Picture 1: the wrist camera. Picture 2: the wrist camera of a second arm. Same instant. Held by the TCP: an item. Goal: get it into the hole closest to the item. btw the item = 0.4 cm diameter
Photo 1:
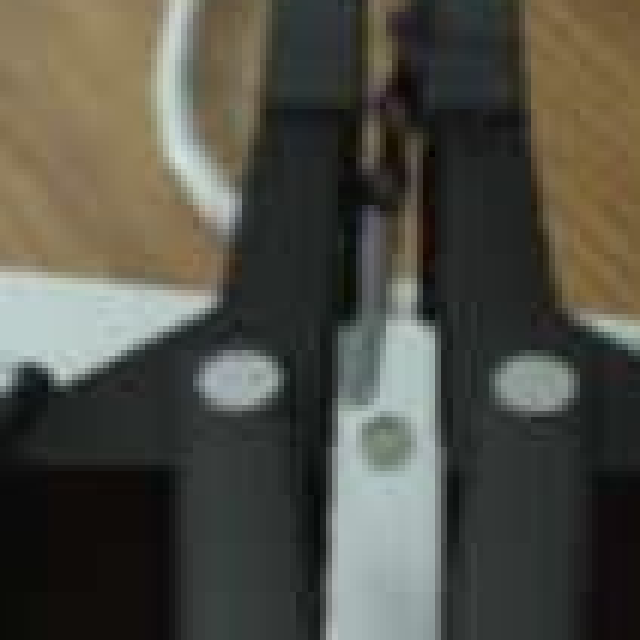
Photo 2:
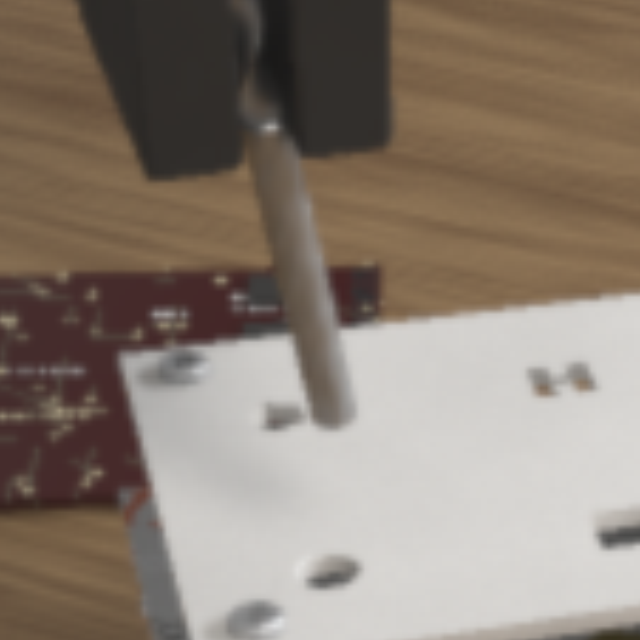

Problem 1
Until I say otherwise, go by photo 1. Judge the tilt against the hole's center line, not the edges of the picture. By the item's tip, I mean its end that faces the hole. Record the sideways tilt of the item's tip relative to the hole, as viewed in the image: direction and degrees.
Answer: Left, 5°

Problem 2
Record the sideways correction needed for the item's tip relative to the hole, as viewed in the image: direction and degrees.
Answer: Right, 5°

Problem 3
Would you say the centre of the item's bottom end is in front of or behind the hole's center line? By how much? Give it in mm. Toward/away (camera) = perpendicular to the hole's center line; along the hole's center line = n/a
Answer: 1.9 mm in front

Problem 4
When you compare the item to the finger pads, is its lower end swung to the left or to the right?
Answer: Left

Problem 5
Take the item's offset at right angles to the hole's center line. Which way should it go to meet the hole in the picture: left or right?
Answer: Right

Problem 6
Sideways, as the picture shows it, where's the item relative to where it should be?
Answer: Too far left

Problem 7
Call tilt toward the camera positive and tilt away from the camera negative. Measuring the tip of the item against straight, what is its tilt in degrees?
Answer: +4°

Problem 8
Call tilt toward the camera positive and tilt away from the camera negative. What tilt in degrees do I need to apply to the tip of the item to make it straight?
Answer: -4°

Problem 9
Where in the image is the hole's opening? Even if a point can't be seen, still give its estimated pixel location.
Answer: (388, 443)

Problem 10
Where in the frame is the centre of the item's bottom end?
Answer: (354, 390)

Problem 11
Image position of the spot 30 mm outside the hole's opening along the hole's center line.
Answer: (391, 277)

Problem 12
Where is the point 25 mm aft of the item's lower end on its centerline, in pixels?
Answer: (379, 224)

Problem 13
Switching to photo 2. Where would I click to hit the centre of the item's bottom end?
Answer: (335, 419)

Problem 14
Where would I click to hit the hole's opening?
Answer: (327, 570)

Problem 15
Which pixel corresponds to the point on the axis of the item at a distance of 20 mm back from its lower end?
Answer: (287, 219)

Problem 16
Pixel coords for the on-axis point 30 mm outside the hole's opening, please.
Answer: (278, 265)

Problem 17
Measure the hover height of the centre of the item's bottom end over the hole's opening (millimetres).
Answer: 13.8

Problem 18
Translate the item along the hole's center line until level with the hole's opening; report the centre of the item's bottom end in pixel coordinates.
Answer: (356, 553)

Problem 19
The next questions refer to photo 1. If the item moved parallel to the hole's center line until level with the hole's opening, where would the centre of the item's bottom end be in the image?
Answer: (355, 461)

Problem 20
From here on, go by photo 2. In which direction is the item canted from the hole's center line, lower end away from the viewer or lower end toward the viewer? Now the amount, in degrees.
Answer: 5° away

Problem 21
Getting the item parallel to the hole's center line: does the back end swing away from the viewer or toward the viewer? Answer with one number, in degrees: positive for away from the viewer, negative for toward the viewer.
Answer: 5
